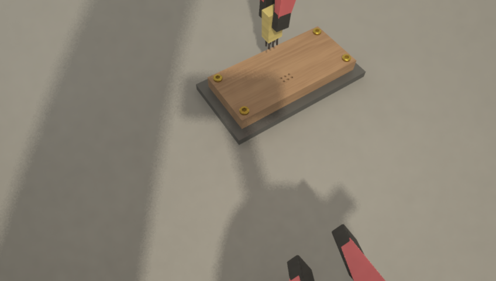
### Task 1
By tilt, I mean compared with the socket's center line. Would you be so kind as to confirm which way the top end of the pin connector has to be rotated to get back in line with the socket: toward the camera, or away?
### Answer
Away
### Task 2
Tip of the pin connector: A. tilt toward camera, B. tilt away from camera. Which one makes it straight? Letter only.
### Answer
A
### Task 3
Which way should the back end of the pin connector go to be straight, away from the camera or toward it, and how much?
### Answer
Away from the camera, 4.1 degrees.
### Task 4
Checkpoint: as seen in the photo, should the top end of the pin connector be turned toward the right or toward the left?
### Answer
right
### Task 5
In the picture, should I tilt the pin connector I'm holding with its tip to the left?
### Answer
Yes
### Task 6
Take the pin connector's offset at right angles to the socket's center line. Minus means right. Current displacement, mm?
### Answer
13.3 mm
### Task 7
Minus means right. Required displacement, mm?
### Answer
-13.3 mm
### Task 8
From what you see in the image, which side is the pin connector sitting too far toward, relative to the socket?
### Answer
The left
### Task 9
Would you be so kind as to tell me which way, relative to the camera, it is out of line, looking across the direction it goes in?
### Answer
Away from the camera
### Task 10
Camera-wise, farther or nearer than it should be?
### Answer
Farther
